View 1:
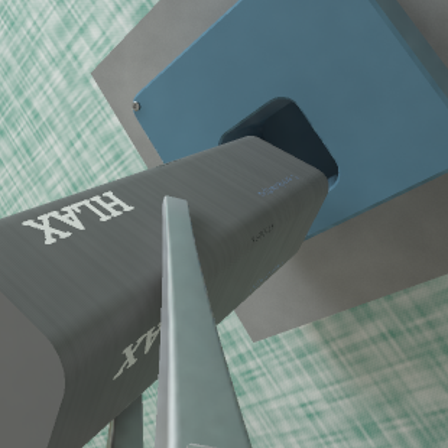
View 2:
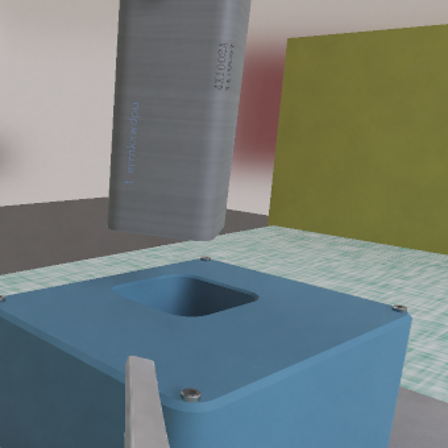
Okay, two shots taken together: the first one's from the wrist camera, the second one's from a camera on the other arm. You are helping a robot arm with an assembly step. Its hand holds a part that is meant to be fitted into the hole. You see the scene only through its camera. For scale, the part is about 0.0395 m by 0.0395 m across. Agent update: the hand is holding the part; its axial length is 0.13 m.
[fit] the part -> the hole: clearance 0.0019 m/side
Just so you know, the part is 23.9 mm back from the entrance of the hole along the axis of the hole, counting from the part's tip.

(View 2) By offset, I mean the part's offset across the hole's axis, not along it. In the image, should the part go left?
No
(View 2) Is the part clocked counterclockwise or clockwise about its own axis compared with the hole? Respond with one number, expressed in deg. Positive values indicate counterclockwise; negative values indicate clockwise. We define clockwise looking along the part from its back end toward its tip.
31.5
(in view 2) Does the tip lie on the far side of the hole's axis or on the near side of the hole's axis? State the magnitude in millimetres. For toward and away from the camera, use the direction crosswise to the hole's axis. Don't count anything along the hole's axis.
Far side, 7 mm
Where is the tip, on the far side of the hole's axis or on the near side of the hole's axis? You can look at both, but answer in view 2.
Far side
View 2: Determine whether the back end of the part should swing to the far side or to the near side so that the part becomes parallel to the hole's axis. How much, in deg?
Far side, 1.3°
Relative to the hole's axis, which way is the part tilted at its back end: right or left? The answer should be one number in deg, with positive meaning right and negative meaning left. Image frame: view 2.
1.9
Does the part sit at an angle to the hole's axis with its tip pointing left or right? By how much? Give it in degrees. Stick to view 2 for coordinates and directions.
Left, 1.9°
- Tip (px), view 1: (267,196)
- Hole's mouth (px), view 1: (274,160)
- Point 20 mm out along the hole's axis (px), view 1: (256,170)
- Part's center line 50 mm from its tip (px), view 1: (200,235)
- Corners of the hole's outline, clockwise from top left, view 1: (213,143), (286,90), (346,179), (263,223)
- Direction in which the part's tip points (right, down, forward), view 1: [0.60, -0.17, 0.78]
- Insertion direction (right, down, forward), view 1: [0.58, -0.21, 0.79]
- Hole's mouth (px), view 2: (184,292)
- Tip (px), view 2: (167,226)
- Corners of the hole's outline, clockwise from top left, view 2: (104,288), (182,272), (266,296), (187,319)
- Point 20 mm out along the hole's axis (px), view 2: (188,240)
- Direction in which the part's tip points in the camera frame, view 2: [-0.06, 0.95, 0.31]
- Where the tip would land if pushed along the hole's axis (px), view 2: (164,286)
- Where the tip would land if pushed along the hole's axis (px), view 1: (288,181)
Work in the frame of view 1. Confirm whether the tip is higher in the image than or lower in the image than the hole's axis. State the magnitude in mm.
Lower, 8 mm
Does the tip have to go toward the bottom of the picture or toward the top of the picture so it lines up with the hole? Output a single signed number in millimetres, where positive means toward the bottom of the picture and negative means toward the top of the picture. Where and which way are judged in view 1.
-8
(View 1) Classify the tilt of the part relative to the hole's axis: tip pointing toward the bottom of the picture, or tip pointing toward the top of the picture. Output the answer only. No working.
Down
